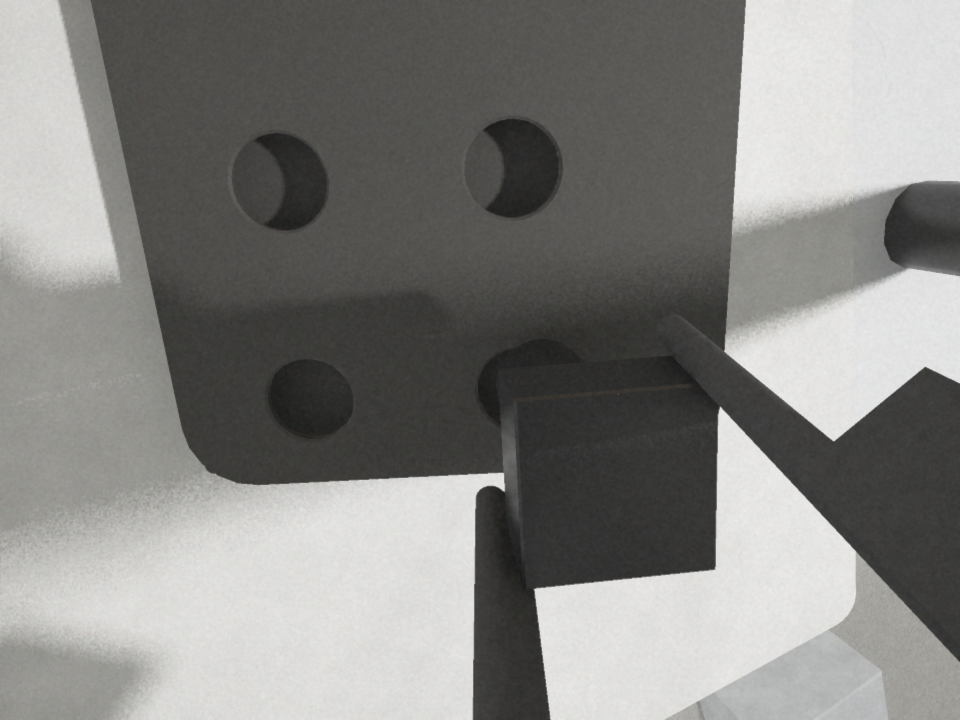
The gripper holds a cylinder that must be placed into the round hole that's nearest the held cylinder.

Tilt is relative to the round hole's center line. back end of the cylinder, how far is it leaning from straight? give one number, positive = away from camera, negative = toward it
-5°

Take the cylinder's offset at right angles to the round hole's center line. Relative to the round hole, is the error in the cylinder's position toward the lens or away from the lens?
Toward the lens

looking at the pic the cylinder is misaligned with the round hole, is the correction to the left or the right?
to the left

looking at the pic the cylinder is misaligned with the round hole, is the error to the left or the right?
to the right

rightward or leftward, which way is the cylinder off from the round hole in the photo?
rightward

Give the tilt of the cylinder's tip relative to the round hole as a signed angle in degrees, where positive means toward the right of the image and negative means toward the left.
-6°
